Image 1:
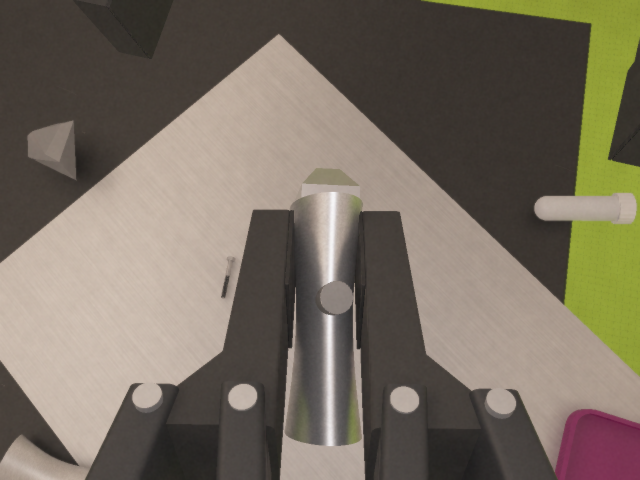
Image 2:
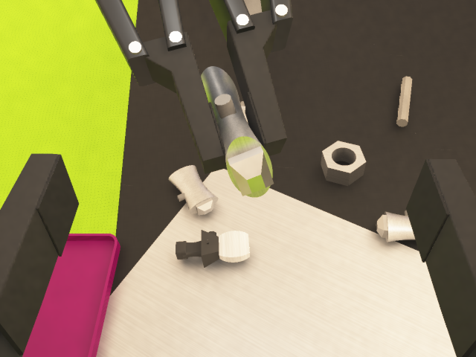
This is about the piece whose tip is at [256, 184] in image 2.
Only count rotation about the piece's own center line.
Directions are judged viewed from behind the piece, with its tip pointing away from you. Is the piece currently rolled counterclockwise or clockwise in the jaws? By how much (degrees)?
clockwise, 7.9 degrees

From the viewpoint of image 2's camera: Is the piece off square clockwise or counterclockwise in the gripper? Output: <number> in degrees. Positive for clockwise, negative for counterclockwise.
-7.9

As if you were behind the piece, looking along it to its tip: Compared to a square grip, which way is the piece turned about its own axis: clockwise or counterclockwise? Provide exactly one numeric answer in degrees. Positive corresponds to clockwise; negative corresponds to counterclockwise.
7.9

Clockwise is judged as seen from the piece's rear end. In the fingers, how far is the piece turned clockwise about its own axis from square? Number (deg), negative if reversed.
7.9
